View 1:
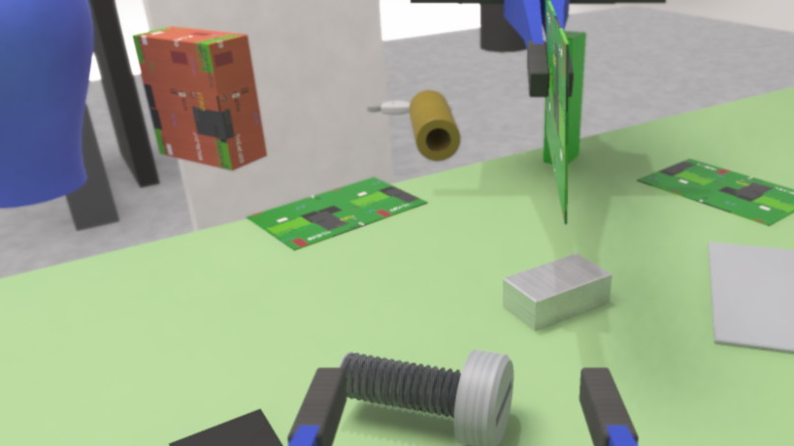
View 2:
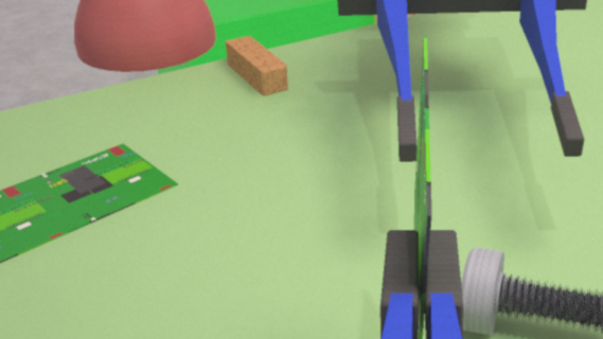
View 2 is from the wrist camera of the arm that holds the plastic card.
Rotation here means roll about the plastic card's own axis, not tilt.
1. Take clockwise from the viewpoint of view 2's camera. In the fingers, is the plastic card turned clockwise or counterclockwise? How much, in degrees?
Clockwise, 3°
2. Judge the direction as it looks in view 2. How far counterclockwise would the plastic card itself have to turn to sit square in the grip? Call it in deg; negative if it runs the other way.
3
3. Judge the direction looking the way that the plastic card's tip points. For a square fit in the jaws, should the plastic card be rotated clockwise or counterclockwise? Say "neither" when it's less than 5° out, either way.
neither
